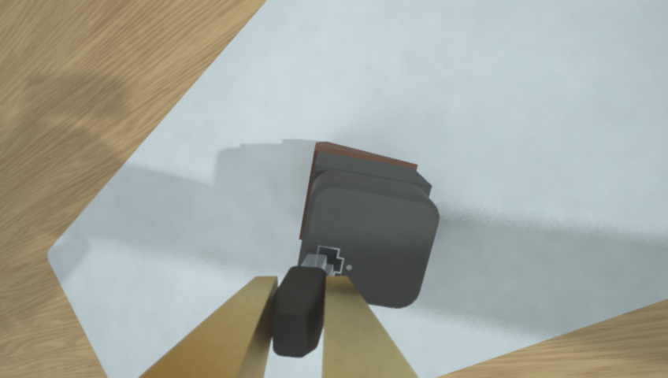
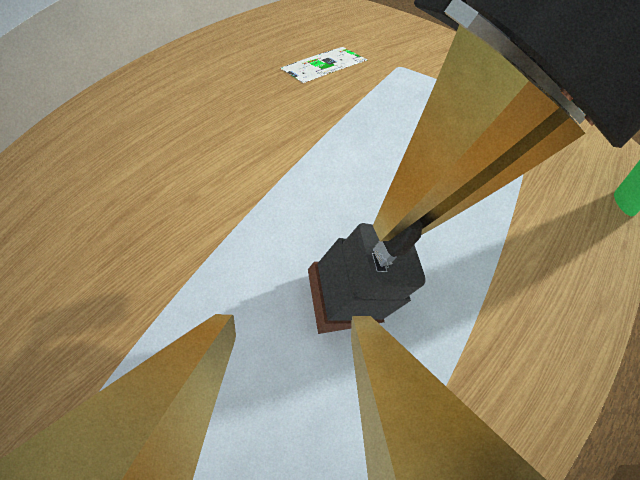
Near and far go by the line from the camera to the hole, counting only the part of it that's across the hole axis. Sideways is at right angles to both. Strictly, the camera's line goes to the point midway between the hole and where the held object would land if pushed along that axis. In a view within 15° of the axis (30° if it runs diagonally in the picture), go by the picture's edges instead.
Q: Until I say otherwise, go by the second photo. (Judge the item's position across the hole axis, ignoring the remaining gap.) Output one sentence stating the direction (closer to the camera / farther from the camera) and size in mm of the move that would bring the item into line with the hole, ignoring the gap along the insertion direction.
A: Move it 2.5 mm farther from the camera.
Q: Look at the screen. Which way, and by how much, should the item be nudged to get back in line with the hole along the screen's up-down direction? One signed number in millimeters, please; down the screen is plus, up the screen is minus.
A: +1.6 mm
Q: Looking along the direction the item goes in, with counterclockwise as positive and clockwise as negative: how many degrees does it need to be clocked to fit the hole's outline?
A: -10°
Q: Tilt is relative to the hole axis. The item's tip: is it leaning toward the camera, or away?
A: away
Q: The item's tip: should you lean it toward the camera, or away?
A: toward
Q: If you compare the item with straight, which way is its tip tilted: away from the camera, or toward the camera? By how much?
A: Away from the camera, 7 degrees
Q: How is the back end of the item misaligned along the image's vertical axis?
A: Tilted up
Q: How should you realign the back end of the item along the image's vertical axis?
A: Tilt it down
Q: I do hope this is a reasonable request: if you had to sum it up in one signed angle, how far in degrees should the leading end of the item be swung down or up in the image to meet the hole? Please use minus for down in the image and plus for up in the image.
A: +5°
